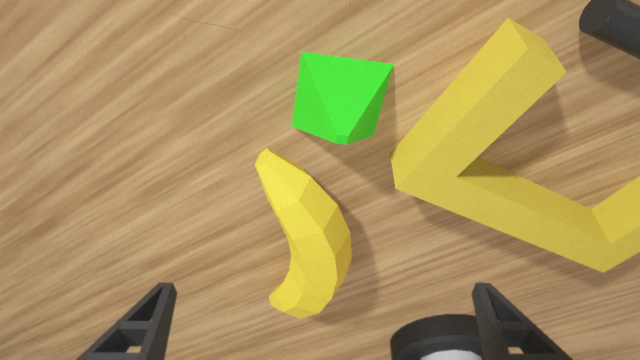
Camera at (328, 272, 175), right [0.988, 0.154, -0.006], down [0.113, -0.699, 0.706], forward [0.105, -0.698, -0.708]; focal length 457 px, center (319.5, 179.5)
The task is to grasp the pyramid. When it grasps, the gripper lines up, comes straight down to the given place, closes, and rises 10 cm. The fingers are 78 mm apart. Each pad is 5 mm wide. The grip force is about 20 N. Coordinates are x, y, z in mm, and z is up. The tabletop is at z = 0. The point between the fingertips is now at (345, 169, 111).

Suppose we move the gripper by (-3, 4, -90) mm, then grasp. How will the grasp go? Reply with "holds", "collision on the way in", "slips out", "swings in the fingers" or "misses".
misses

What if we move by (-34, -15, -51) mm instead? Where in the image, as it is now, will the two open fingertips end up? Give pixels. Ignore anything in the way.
(112, 176) and (331, 175)

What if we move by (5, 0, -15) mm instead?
(203, 242) and (476, 242)

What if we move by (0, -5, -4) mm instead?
(179, 286) and (463, 286)

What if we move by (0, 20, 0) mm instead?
(169, 241) and (507, 241)

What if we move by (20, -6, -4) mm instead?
(252, 292) and (529, 292)

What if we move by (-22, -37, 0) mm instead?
(109, 344) and (358, 345)
